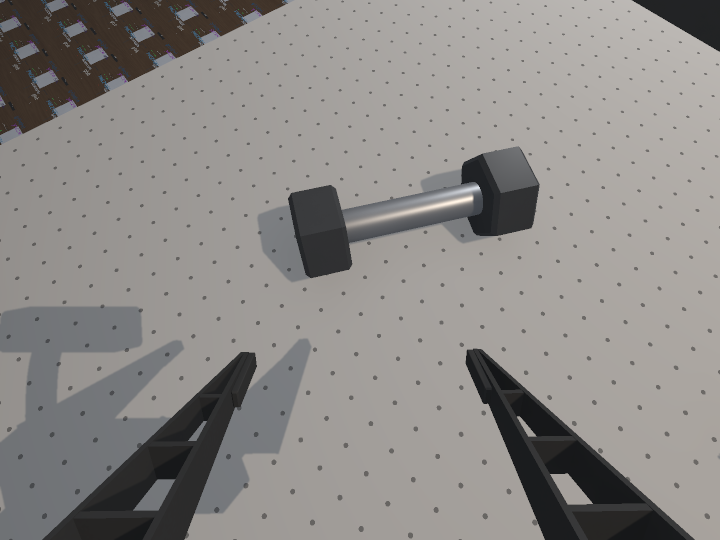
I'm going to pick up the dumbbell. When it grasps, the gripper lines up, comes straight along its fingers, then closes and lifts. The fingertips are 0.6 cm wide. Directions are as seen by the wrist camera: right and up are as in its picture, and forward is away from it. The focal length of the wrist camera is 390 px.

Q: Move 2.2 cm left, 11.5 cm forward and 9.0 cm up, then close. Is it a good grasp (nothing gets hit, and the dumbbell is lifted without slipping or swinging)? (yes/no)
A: no

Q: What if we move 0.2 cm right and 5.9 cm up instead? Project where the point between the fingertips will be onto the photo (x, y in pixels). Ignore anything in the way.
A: (367, 193)

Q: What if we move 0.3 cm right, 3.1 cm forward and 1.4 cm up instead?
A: (367, 310)

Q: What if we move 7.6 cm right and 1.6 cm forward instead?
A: (548, 348)

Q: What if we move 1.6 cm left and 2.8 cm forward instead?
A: (325, 343)

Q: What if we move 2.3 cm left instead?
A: (296, 357)

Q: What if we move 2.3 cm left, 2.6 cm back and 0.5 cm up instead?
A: (283, 358)

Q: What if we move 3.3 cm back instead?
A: (359, 385)

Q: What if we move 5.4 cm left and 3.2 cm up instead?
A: (211, 268)
